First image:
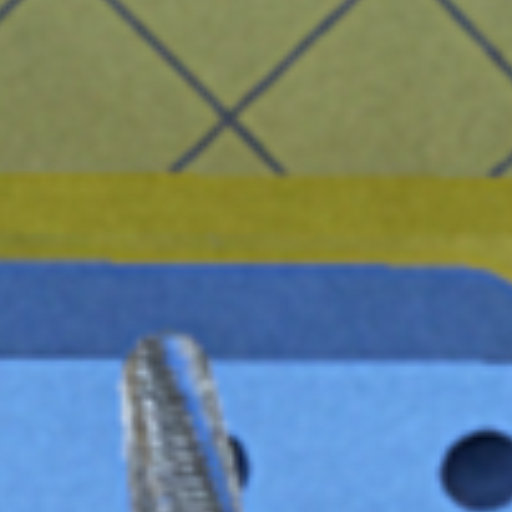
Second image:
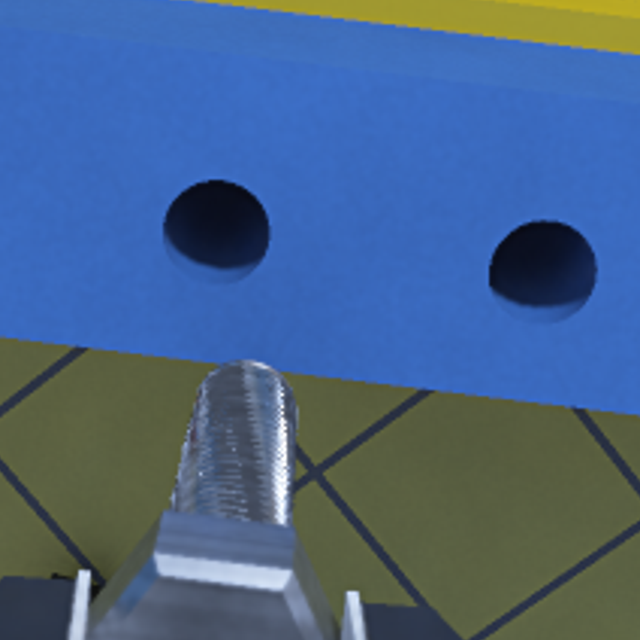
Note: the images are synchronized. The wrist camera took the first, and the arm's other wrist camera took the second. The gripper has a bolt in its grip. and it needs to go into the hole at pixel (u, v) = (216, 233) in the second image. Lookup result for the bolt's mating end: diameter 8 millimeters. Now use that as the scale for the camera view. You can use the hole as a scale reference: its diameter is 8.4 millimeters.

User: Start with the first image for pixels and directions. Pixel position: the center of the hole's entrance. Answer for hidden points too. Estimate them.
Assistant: (204, 469)

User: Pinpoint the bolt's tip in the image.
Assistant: (165, 374)

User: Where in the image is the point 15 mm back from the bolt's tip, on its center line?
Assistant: (176, 447)

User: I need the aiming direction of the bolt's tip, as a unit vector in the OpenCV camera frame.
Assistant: [-0.06, -0.34, 0.94]

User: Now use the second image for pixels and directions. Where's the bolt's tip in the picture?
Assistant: (245, 408)

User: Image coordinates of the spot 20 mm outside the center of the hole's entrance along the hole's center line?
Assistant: (210, 303)

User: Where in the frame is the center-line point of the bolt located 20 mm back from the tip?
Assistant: (233, 499)

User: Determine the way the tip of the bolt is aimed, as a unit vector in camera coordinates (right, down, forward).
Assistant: [0.08, -0.25, 0.96]

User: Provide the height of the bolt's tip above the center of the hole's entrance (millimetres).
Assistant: 6

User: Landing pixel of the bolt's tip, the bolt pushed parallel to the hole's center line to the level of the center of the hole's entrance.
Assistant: (245, 381)

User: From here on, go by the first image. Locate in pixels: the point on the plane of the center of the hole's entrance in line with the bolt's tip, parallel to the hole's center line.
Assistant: (164, 348)

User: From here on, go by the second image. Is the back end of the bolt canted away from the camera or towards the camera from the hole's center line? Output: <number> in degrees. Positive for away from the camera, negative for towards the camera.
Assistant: -1

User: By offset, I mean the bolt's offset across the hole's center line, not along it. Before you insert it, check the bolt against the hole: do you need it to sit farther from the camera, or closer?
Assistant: Closer

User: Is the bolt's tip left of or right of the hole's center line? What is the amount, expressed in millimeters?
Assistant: 3 mm right

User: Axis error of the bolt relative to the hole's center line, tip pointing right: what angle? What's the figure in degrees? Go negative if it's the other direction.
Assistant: 2

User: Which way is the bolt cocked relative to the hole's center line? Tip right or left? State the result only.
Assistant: Right

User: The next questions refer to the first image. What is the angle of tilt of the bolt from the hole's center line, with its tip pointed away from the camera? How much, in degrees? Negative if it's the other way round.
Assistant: -1

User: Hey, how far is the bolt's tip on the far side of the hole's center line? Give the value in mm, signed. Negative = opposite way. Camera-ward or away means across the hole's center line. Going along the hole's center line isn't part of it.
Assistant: -12

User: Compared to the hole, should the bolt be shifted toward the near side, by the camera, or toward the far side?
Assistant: Toward the far side, 12 mm.

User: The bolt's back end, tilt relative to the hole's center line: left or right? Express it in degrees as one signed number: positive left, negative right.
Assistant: -2

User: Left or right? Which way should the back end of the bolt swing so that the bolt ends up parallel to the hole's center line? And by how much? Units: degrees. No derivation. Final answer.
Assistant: 2° left
